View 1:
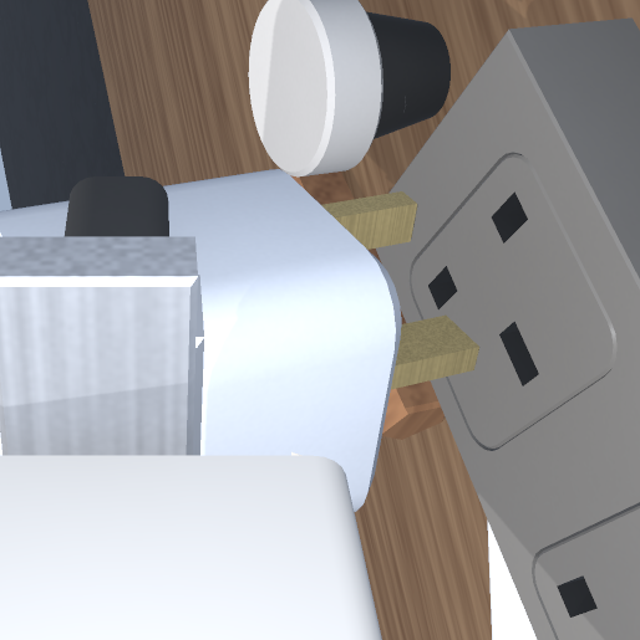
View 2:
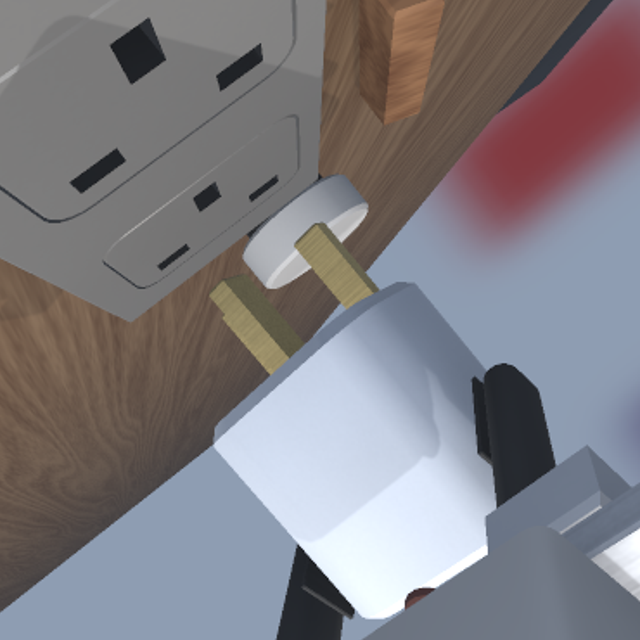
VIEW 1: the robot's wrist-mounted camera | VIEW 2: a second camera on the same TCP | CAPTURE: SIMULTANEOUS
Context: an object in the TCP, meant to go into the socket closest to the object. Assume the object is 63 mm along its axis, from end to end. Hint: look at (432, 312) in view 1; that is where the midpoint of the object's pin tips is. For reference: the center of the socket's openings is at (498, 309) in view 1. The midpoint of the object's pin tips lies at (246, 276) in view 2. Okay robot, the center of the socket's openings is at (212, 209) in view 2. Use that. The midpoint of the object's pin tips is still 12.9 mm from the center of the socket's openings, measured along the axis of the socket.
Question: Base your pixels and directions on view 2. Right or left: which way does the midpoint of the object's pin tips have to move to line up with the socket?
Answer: Right
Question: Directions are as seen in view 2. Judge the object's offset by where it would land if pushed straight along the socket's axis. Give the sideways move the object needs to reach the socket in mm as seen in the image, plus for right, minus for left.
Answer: +3.0 mm
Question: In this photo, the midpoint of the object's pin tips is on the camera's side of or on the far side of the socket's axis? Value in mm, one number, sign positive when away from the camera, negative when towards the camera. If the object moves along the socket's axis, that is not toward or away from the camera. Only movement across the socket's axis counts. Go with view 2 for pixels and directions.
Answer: 0.0
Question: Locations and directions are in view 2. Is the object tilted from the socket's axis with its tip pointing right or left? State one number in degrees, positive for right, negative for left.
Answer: 0
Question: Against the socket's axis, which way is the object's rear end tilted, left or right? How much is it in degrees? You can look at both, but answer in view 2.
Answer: 0°
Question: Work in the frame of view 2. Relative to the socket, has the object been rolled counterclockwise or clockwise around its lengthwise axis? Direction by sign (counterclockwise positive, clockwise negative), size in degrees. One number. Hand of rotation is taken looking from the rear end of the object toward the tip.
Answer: 30
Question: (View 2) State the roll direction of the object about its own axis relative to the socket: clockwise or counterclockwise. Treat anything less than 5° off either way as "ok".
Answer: Counterclockwise
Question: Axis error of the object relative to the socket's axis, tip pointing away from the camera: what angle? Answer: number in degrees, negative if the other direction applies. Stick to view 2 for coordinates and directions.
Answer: 1
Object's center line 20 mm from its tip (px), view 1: (309, 338)
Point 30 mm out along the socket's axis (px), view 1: (320, 342)
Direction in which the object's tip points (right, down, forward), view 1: [0.94, -0.18, 0.30]
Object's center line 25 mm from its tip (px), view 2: (335, 381)
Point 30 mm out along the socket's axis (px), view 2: (320, 338)
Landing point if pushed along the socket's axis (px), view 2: (199, 219)
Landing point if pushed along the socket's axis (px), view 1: (507, 299)
